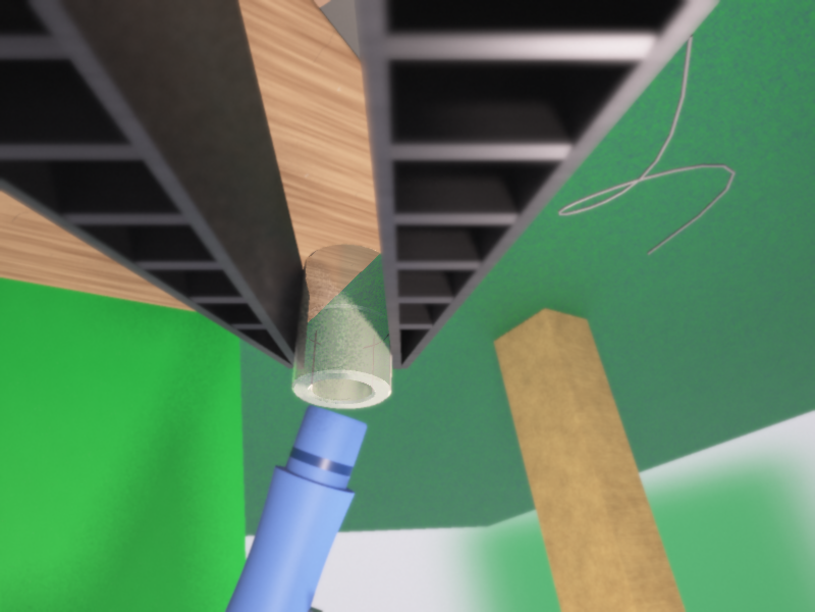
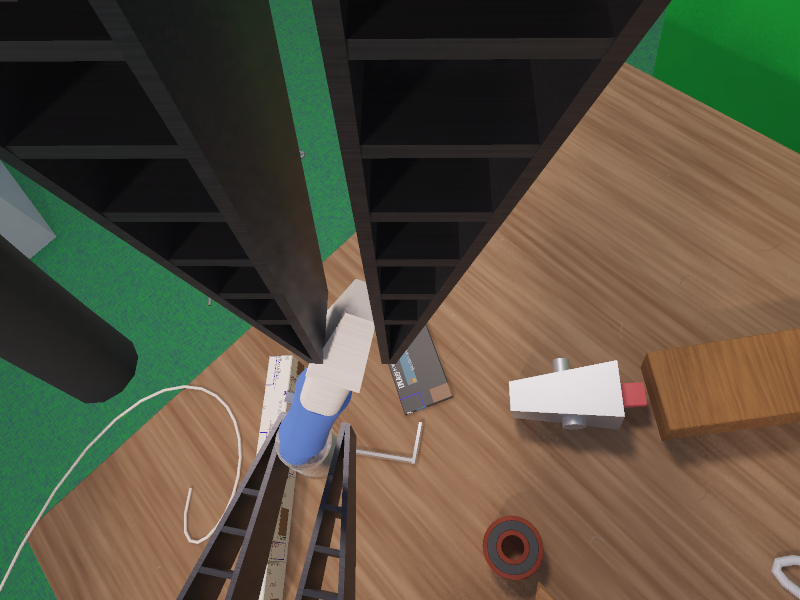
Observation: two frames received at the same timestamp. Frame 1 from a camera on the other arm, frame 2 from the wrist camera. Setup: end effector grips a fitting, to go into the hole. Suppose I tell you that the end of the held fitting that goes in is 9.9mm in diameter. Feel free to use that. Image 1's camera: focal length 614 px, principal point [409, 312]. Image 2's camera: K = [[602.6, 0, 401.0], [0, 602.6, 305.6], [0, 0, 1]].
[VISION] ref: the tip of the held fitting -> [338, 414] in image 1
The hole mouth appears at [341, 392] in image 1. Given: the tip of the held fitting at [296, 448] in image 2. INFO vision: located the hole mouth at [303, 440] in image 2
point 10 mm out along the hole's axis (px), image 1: [338, 451]
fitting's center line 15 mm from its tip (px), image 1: [304, 509]
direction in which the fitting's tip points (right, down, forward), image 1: [0.32, -0.93, 0.21]
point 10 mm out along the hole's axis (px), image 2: [295, 433]
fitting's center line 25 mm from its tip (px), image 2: [313, 411]
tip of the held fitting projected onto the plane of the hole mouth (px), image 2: [300, 451]
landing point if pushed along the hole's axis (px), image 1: [339, 384]
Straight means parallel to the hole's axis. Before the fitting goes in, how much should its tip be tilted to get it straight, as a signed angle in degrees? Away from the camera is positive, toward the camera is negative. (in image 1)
+19°
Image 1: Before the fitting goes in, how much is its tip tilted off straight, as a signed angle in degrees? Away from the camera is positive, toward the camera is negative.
-19°
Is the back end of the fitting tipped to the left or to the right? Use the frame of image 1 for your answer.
left
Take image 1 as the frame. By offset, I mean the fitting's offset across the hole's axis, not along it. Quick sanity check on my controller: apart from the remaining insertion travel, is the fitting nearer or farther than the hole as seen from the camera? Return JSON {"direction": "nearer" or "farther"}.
{"direction": "nearer"}
